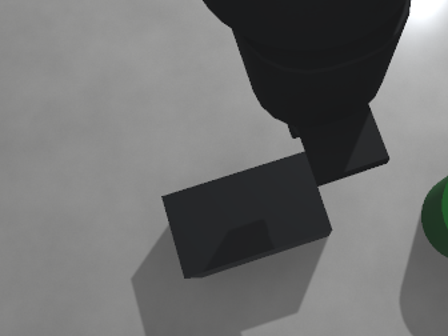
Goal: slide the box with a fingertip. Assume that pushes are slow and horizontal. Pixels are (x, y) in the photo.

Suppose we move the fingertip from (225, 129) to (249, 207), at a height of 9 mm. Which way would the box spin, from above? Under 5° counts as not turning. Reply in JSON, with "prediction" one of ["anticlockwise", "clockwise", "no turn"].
{"prediction": "no turn"}
